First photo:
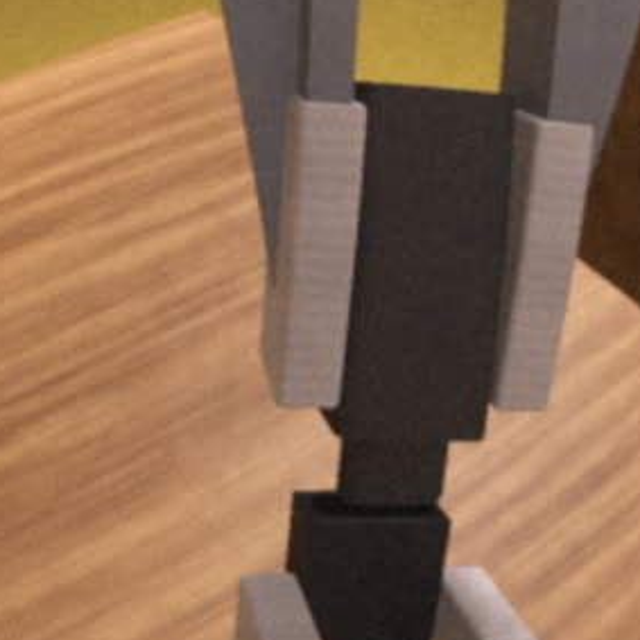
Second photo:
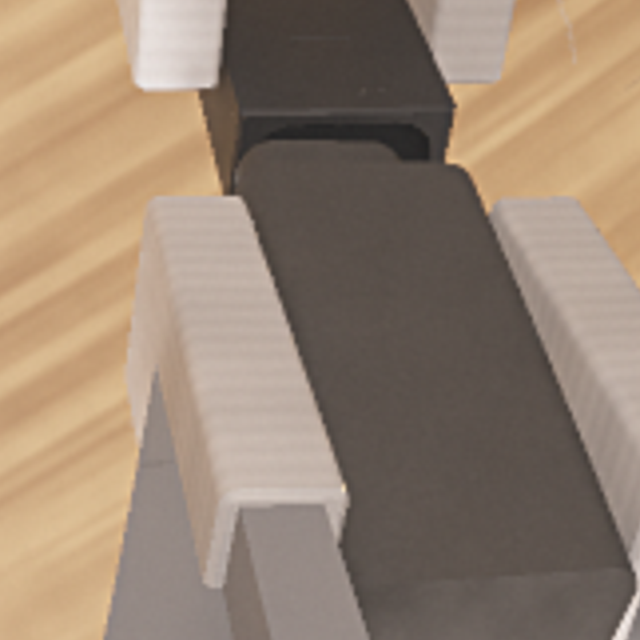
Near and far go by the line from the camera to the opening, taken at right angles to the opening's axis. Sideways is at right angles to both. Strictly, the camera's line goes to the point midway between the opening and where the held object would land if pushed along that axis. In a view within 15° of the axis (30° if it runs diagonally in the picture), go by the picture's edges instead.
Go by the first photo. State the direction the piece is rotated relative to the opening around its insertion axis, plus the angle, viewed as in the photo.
clockwise, 2°

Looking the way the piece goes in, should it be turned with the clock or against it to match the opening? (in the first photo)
Against it

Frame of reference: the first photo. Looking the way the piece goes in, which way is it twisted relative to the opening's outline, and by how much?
Clockwise, 2°

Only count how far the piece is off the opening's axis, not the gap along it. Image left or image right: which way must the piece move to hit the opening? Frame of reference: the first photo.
Image left

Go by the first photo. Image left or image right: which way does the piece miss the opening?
Image right

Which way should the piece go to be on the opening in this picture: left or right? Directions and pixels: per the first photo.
left
